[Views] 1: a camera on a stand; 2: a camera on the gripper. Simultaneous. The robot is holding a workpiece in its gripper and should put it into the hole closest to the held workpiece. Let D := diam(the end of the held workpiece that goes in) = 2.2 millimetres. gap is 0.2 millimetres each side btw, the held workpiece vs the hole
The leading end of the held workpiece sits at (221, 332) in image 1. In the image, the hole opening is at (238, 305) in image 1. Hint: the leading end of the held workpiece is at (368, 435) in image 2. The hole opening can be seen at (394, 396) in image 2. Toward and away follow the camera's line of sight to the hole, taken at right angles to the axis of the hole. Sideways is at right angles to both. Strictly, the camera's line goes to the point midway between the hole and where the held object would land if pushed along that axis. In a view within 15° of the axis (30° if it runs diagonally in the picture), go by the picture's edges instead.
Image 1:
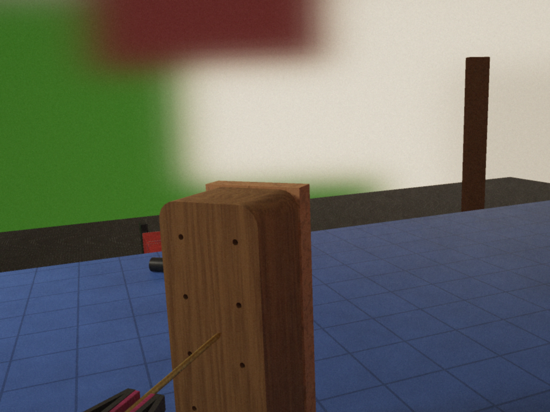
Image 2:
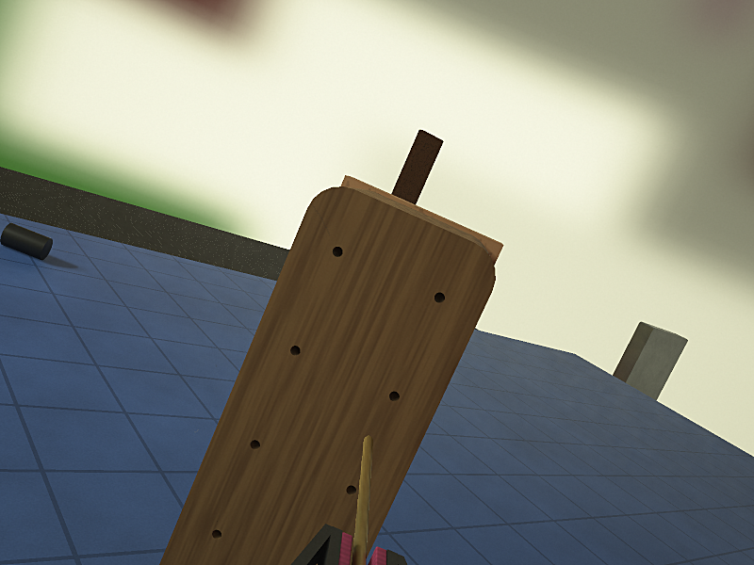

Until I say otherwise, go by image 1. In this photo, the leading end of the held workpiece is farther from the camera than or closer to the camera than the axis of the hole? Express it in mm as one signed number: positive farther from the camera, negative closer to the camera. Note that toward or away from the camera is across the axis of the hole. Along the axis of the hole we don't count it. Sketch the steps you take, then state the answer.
Image 1: tip at (221, 332), hole at (238, 305)
Image 2: tip at (368, 435), hole at (394, 396)
Let g be the gap along the axis, d the offset away from image 1's camera, and s the offset downward in image 1
s ≈ 4.9 mm
In image 1 it looks 11.9 mm out along the axis: 0.62 g + 0.79 d - 0.01 s = 11.9
In image 2 it looks -2.7 mm across the axis (right is positive): -0.85 d + 0.53 s = -2.7
Solving: g = 11.3 mm, d = 6.2 mm
=> 6.2
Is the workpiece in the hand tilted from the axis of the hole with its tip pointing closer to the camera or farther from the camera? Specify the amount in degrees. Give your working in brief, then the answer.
If it were straight, the workpiece would be seen about 41° from end-on
It's seen about 36° from end-on
Its back end leans 41 - 36 = 5° closer to the camera, so its tip points farther from the camera
=> Farther, 5°
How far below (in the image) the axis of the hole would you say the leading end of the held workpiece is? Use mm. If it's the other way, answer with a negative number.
4.9
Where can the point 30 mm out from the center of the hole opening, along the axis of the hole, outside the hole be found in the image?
(197, 334)
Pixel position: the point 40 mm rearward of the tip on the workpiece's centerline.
(166, 379)
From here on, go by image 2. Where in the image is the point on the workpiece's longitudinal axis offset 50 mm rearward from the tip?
(360, 545)
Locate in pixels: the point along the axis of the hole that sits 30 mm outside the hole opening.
(380, 437)
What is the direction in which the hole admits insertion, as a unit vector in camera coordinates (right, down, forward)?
[0.12, -0.12, 0.99]
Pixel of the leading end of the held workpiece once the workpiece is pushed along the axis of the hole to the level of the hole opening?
(374, 420)
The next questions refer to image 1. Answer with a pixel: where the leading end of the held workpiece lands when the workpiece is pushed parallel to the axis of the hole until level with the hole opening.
(235, 322)
